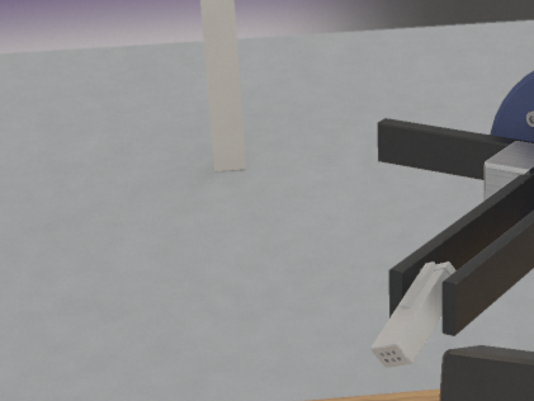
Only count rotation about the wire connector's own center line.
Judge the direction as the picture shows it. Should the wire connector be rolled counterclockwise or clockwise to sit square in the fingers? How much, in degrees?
27.5 degrees clockwise
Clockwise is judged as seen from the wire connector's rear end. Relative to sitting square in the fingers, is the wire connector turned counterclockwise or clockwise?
Clockwise
